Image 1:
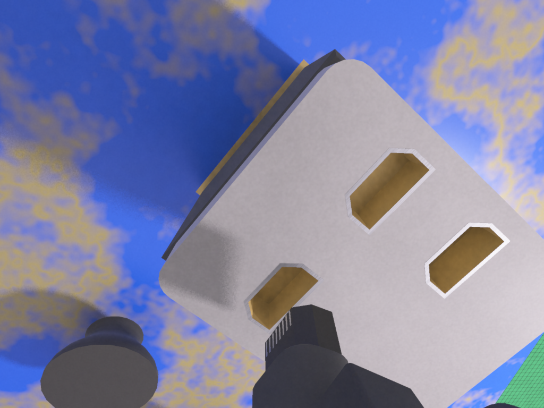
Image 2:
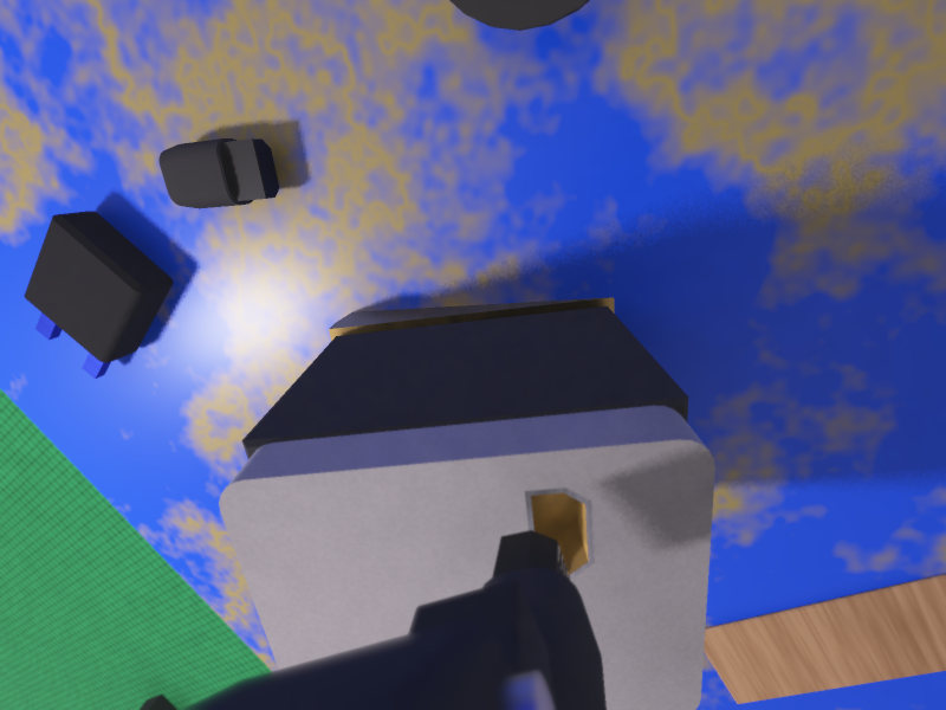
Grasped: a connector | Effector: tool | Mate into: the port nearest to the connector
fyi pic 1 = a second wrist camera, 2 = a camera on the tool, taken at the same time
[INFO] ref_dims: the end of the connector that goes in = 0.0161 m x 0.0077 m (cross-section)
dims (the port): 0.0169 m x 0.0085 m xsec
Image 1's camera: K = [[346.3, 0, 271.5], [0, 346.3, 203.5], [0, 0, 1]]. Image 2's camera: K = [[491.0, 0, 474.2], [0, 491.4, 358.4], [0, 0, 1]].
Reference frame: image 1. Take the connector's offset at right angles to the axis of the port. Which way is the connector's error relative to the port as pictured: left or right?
Right
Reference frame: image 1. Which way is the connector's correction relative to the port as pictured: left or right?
Left
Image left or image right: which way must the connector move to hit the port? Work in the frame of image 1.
Image left
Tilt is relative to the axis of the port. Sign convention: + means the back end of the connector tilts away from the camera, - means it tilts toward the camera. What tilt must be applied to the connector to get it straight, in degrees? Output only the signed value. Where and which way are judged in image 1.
-12
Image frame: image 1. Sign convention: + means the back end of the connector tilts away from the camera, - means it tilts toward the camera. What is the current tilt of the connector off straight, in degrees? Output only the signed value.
+12
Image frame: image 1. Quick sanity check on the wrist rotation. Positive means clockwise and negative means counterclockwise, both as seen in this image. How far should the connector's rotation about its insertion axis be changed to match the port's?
13°
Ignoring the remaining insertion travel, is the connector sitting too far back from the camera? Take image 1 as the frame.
Yes.
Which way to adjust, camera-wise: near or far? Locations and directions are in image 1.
Near.
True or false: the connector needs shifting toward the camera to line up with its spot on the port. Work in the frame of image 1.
True
